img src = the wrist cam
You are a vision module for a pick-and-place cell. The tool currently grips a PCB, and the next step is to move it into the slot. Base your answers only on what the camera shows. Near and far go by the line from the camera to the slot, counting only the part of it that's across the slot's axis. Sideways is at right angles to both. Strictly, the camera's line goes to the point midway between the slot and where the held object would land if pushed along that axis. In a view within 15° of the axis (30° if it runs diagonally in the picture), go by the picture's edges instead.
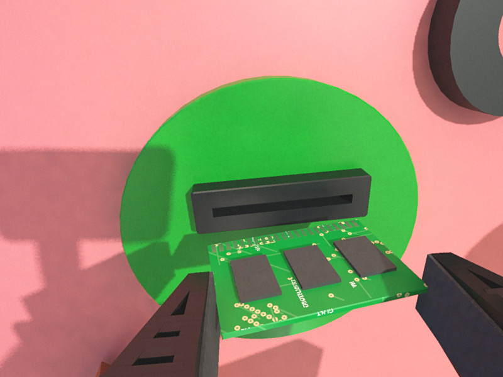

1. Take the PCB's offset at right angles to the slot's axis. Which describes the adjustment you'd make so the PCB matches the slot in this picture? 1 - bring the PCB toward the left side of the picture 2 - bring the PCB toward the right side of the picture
2
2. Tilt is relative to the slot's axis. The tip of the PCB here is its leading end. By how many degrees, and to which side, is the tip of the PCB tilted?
6° to the left
